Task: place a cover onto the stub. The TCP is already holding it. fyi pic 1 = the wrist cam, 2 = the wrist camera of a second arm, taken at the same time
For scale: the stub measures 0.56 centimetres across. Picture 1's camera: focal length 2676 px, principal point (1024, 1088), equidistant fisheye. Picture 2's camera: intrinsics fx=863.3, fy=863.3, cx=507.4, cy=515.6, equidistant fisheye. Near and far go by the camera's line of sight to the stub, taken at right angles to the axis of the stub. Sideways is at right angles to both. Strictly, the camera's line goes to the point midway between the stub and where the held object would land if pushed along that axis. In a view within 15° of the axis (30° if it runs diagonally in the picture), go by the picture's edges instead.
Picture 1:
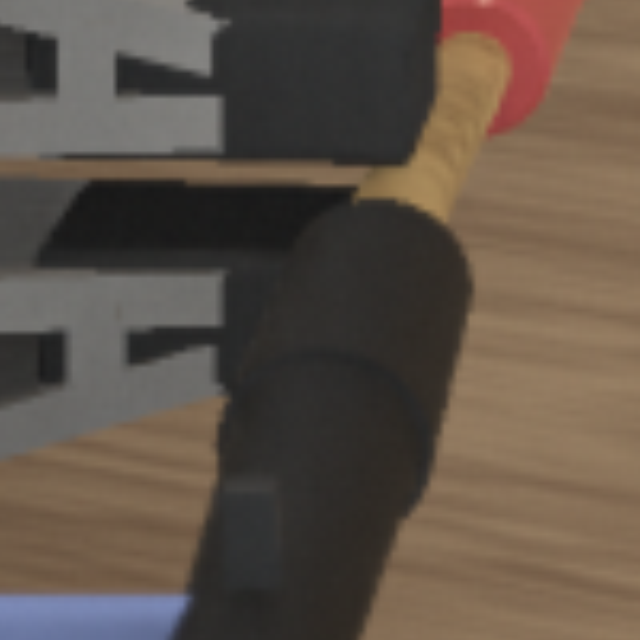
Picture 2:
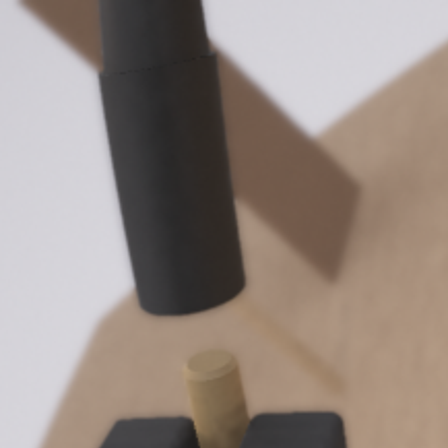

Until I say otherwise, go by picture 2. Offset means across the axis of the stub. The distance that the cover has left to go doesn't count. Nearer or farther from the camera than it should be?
farther

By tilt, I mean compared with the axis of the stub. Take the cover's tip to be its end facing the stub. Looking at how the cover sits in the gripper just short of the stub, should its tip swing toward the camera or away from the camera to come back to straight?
Its tip should swing 3° away from the camera.

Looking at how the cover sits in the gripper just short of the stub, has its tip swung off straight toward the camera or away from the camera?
Its tip has swung 3° toward the camera.
